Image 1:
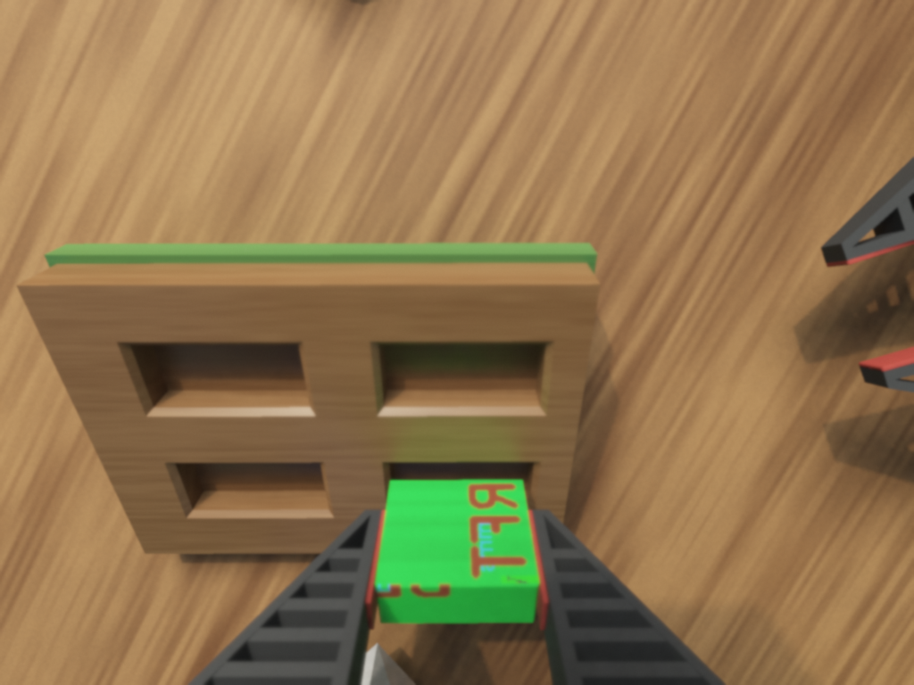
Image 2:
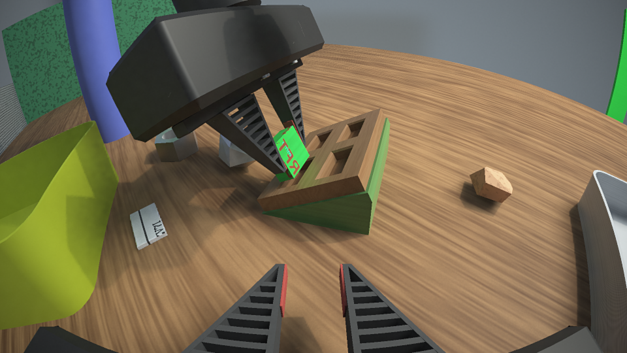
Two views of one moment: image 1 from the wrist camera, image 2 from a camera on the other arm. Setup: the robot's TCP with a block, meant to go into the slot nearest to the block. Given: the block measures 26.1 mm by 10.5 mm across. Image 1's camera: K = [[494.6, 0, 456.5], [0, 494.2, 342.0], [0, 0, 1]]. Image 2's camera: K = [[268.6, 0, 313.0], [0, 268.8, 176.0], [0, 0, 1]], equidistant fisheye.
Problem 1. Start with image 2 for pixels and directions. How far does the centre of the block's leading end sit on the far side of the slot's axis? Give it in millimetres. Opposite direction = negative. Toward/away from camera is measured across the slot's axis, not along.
1
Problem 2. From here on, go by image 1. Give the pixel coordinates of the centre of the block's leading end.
x=456, y=498
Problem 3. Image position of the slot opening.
x=461, y=490
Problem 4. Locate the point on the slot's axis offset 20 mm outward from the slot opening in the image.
x=462, y=578
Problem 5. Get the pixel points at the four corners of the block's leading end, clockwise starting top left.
x=390, y=479, x=522, y=478, x=518, y=515, x=393, y=516
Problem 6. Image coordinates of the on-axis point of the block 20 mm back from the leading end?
x=457, y=589
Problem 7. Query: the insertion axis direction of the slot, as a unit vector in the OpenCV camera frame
[0.00, -0.50, 0.87]
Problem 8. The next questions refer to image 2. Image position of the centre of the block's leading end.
x=295, y=168
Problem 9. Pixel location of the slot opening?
x=296, y=172
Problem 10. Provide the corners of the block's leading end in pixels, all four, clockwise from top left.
x=296, y=160, x=309, y=155, x=294, y=178, x=280, y=182
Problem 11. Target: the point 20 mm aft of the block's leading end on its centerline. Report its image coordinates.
x=279, y=141
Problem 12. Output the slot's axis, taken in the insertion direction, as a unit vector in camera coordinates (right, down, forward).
[0.45, 0.81, 0.39]
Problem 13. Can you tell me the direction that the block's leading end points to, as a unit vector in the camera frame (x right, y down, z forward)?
[0.45, 0.80, 0.39]
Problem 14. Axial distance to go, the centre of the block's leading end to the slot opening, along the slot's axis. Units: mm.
2 mm
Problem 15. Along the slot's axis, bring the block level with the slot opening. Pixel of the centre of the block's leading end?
x=297, y=171
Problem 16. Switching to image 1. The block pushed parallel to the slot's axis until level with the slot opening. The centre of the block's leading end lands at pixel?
x=456, y=490
